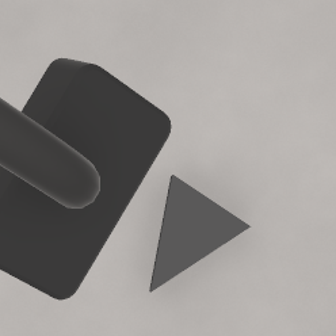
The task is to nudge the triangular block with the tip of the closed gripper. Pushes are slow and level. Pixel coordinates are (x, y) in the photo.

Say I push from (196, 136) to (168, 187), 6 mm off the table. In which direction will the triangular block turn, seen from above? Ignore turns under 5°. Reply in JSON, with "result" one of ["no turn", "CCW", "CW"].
{"result": "CCW"}
